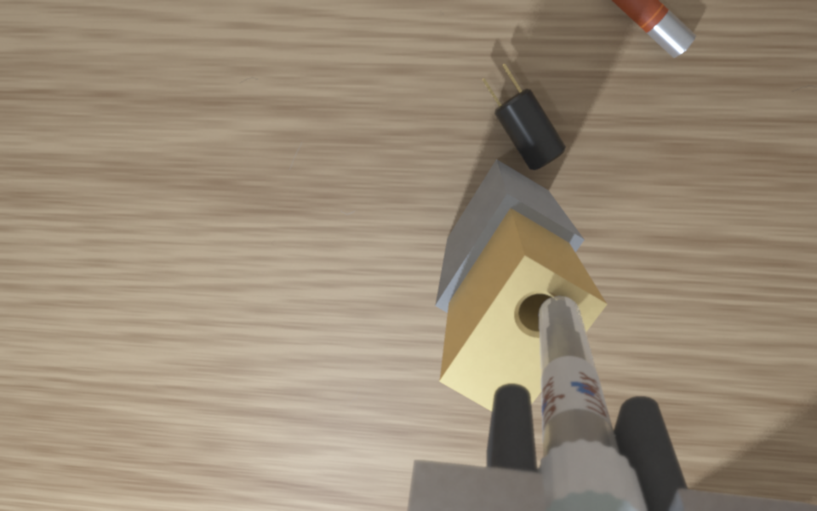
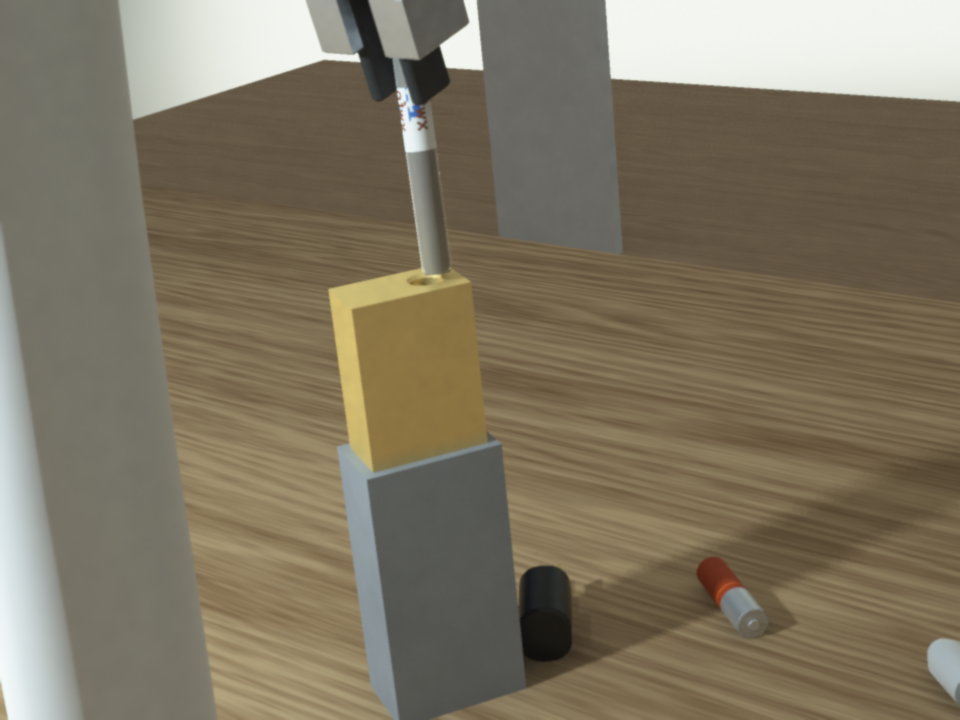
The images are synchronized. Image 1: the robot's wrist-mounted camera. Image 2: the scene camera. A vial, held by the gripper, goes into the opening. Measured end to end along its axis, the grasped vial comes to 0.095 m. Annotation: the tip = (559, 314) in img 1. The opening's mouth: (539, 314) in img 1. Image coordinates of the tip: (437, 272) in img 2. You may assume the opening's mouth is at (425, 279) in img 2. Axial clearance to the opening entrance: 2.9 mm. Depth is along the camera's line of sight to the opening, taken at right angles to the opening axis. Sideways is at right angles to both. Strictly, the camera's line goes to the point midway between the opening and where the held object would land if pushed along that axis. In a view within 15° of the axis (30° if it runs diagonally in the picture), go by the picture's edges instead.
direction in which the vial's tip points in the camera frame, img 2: [0.13, 0.96, 0.24]
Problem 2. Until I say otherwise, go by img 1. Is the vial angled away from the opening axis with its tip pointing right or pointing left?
right
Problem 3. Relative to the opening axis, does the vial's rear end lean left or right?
left
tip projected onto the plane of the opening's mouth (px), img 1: (558, 310)
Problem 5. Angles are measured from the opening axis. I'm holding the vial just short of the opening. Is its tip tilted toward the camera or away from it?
Away from the camera.
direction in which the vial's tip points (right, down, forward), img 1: [0.21, -0.20, 0.96]
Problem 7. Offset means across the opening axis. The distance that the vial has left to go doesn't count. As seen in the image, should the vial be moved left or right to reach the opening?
Left
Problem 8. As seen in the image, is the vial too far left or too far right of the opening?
Too far right
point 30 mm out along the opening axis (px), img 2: (417, 203)
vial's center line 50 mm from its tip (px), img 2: (419, 140)
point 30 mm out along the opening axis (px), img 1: (553, 362)
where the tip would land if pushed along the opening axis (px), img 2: (438, 279)
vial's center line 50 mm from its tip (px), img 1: (570, 389)
